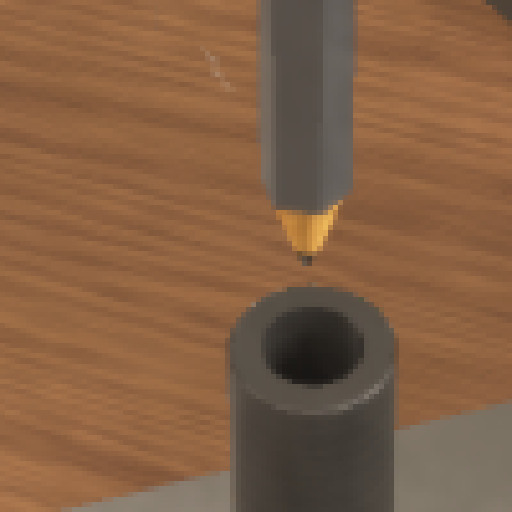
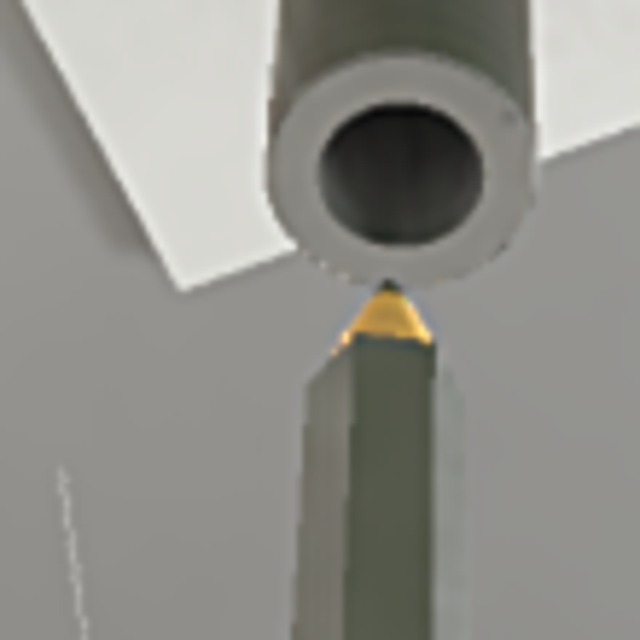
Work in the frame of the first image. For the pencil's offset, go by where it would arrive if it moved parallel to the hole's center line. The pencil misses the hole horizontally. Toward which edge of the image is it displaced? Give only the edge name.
left
